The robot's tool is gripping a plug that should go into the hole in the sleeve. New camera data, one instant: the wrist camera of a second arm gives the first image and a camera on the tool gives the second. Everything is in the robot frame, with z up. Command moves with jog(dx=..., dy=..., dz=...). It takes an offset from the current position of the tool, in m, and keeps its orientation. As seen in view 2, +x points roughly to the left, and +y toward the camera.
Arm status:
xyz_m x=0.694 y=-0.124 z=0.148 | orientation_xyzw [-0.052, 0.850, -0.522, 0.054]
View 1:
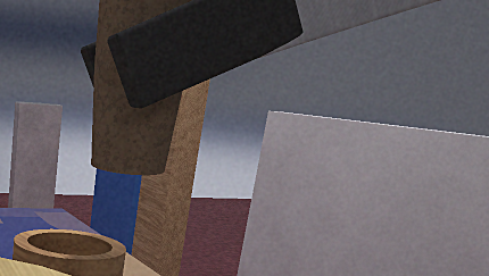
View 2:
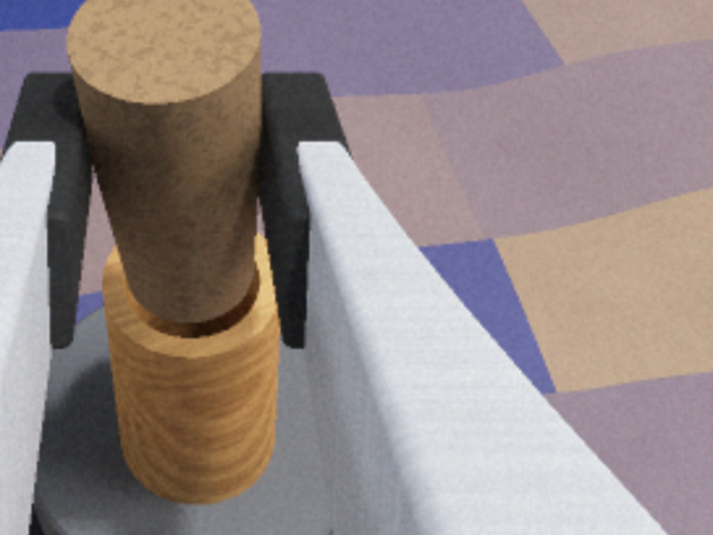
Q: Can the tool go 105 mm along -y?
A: jog(dx=0.000, dy=-0.105, dz=0.000)
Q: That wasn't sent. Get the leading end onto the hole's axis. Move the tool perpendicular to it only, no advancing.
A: jog(dx=0.002, dy=-0.012, dz=0.000)
